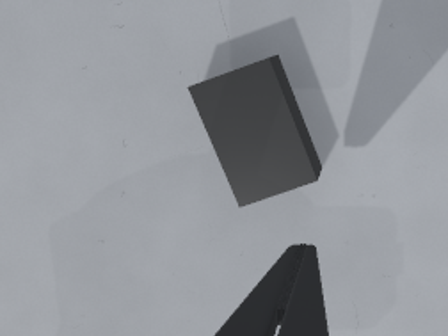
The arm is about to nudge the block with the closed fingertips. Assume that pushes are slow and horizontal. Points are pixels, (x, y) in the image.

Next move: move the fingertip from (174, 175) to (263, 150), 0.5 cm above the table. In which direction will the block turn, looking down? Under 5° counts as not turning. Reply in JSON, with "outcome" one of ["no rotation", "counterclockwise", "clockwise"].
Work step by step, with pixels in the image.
In the image, it goes mostly right.
The center of mass is at (259, 129).
The push's line passes below the center of mass.
Pushing right, below the center of mass, turns it counterclockwise.
Answer: {"outcome": "counterclockwise"}
